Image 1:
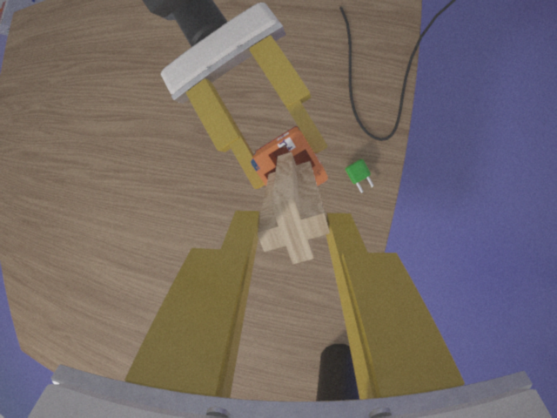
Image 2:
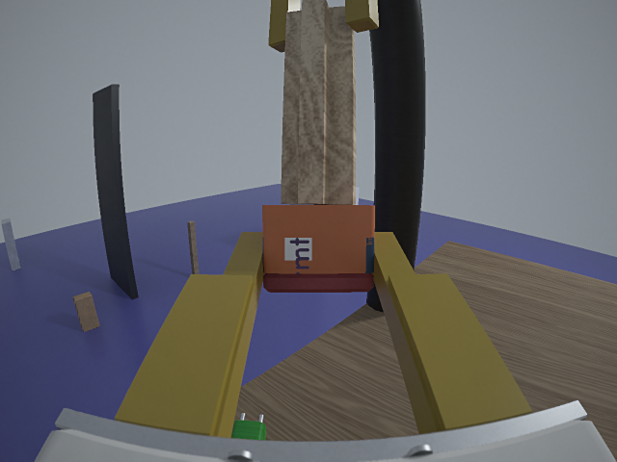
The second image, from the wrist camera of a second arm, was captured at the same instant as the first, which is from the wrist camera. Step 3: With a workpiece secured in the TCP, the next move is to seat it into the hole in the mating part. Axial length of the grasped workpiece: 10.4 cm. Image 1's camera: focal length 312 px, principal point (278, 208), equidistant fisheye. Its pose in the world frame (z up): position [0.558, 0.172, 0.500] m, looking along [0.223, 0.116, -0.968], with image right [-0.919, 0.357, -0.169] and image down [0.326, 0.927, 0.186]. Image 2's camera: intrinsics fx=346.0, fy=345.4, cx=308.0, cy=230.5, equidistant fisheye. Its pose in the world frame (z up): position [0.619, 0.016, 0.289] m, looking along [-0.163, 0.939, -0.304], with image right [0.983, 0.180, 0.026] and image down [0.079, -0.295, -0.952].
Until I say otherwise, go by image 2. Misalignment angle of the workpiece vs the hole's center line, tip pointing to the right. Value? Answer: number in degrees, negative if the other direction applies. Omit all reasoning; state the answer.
-0.9
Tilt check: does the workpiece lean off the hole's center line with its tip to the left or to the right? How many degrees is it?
left, 0.9°
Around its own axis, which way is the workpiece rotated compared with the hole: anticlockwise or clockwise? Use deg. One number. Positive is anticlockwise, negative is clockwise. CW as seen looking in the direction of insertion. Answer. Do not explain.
-13.8
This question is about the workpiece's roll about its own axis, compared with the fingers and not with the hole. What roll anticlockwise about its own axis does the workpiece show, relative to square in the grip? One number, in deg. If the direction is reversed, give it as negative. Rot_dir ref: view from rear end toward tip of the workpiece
19.5
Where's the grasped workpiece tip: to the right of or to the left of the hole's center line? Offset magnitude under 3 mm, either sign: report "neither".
neither
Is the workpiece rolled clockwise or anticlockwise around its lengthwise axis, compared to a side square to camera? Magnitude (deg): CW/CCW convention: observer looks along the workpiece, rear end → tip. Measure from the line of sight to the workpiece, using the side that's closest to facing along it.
clockwise, 12.1°
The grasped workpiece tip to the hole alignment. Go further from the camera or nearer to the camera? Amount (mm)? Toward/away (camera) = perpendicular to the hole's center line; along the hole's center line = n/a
nearer, 3.6 mm
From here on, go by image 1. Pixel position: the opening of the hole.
(289, 169)
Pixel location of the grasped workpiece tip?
(291, 174)
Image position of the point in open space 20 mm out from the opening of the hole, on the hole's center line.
(290, 176)
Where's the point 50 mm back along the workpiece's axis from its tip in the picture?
(292, 195)
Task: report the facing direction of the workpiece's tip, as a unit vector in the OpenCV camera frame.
[0.03, -0.38, 0.92]
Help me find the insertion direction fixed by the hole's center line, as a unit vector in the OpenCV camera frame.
[0.02, -0.38, 0.93]
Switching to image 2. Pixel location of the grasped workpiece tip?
(318, 204)
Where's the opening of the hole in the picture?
(317, 205)
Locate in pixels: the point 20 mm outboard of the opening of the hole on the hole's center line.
(317, 163)
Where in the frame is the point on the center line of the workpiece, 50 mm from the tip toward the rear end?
(319, 104)
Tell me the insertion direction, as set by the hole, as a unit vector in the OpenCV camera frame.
[0.00, 1.00, 0.06]
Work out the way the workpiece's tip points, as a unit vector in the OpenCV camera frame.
[-0.02, 1.00, 0.06]
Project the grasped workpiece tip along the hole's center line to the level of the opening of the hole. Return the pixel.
(318, 205)
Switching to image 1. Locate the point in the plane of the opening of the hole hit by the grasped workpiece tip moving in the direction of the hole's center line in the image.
(291, 173)
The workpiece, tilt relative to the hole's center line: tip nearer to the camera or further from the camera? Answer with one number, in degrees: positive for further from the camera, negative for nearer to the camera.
-0.4
